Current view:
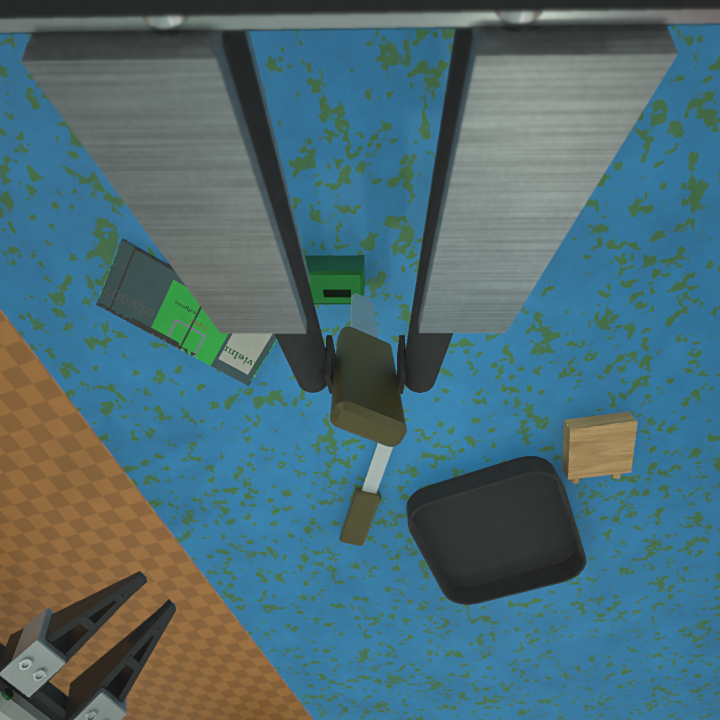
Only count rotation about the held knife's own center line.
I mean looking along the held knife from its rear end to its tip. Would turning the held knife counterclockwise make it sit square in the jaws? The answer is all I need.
yes
